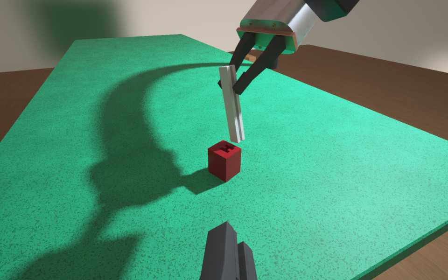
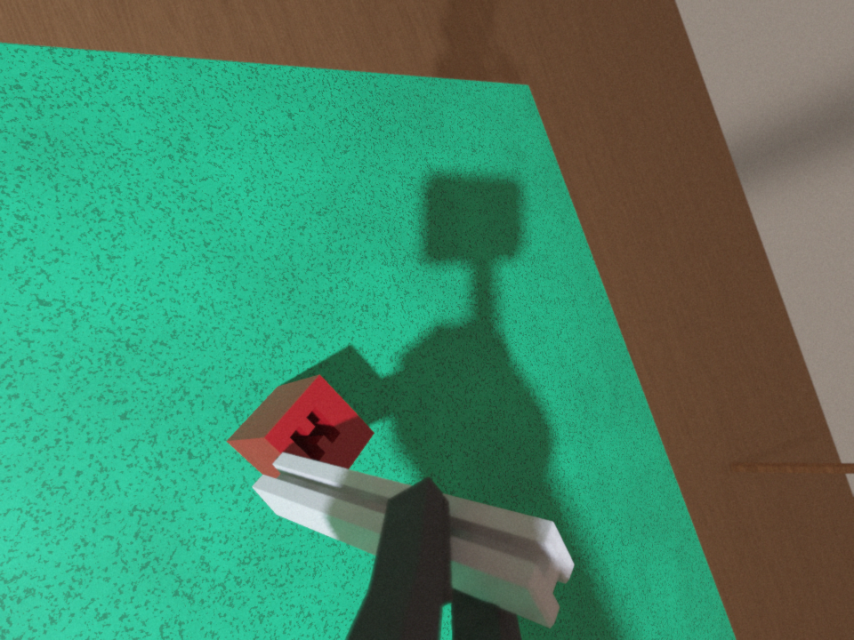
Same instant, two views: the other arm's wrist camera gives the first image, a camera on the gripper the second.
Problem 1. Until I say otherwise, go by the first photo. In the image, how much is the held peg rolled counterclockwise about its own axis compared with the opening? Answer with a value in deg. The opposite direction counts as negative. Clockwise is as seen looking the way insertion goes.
-2.6

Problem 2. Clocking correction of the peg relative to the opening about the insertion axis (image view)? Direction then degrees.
CCW 2.6 deg

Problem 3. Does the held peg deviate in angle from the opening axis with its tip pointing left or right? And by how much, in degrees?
9.9° right

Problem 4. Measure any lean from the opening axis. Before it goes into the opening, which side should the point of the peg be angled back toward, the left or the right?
It should be angled back toward the left.

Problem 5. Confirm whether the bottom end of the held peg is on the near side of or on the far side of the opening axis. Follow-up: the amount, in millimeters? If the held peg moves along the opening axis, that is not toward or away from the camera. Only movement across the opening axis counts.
16 mm to the far side

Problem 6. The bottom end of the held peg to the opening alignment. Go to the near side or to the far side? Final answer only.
Near side

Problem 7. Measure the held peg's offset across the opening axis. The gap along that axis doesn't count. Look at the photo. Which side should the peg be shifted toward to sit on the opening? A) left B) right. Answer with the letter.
A

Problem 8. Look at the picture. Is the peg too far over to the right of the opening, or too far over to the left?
right

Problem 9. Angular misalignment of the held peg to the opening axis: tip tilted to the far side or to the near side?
Near side

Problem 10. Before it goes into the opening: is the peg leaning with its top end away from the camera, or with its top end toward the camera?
away
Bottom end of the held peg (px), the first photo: (237, 140)
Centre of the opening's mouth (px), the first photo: (227, 148)
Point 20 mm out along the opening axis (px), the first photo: (227, 135)
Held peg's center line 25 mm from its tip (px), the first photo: (235, 123)
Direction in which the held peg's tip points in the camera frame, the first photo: [0.17, 0.91, 0.37]
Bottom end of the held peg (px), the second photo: (278, 482)
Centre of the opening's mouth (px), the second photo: (315, 435)
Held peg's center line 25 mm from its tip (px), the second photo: (325, 498)
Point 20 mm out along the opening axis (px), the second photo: (344, 432)
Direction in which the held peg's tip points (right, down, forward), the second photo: [-0.76, 0.04, 0.65]
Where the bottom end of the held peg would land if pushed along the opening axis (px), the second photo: (275, 482)
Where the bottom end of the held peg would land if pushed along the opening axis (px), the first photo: (237, 142)
